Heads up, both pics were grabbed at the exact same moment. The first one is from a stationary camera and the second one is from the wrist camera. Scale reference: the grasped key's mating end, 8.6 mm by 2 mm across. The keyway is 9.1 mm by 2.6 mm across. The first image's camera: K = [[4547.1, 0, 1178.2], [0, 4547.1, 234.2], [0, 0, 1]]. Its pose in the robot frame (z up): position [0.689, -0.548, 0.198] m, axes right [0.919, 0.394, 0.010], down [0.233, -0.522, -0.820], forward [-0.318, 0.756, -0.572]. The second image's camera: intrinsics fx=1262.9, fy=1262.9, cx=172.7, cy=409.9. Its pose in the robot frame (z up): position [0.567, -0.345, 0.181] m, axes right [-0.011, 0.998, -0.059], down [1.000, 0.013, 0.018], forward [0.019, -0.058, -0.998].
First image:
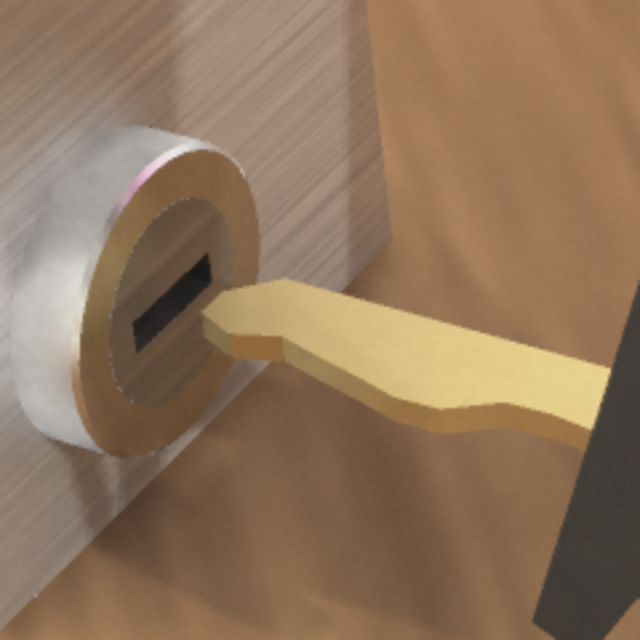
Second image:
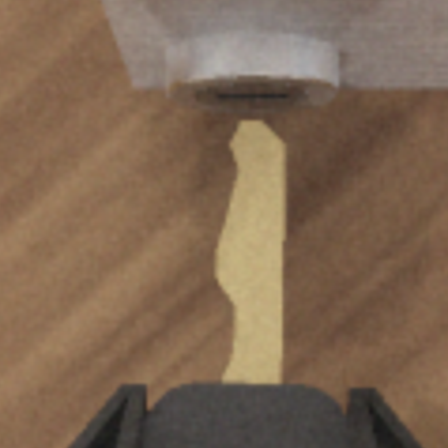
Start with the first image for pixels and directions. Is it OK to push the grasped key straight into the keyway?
Yes. It's lined up and straight, so guide it straight in.
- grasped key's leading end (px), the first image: (213, 314)
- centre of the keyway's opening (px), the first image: (172, 302)
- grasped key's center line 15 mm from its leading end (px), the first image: (406, 368)
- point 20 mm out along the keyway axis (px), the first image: (429, 374)
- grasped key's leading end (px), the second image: (251, 122)
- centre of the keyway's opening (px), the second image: (251, 96)
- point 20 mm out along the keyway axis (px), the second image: (249, 253)
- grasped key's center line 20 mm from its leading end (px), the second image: (248, 278)
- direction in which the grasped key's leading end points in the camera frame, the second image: [0.01, -1.00, -0.02]
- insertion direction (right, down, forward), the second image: [0.01, -1.00, -0.02]
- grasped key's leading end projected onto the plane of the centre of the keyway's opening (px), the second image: (251, 96)
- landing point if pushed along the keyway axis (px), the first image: (172, 302)
